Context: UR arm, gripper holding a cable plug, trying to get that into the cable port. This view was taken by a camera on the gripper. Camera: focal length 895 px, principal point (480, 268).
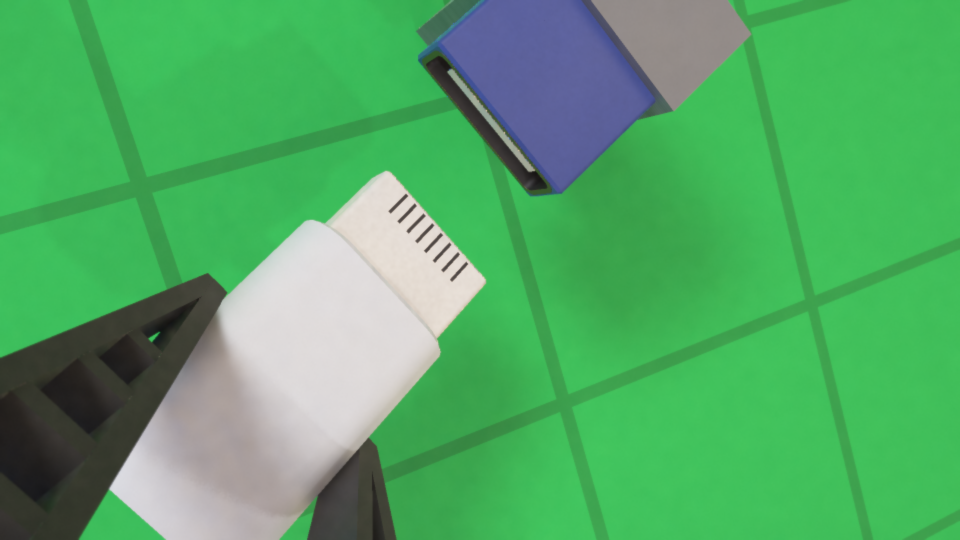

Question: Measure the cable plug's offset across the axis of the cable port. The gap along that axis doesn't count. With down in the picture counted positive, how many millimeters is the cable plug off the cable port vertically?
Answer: 4.7 mm
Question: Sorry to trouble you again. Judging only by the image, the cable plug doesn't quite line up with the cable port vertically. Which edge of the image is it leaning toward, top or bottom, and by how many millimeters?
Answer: Bottom, 4.7 mm
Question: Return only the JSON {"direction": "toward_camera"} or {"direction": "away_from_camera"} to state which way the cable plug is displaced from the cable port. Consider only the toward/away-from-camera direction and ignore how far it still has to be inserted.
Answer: {"direction": "away_from_camera"}
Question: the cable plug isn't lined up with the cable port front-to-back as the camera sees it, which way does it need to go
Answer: forward, toward the camera
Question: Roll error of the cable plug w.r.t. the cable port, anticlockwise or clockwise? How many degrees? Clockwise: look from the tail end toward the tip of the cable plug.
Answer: 0°
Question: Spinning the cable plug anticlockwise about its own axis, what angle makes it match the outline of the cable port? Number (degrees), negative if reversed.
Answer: 0
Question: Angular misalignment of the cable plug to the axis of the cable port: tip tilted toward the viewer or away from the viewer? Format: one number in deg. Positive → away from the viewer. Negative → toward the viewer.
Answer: 11
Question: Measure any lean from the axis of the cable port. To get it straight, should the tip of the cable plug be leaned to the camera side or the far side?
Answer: Lean it 11° to the camera side.
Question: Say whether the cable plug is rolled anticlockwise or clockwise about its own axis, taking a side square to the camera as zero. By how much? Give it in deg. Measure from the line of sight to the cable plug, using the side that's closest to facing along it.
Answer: 12° clockwise
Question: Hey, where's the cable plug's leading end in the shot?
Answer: (429, 229)
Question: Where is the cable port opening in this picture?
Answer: (486, 125)
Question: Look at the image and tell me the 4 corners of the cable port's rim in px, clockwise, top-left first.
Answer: (424, 64), (441, 53), (550, 188), (528, 190)
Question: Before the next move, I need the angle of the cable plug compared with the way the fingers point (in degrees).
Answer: 59
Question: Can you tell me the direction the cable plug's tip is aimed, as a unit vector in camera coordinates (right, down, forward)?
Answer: [0.61, -0.68, 0.40]
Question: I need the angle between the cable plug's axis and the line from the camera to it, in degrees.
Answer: 67
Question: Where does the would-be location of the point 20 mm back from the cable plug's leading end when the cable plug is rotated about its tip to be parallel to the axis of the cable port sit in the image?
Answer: (319, 334)
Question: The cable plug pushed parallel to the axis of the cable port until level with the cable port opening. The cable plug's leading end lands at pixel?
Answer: (489, 173)
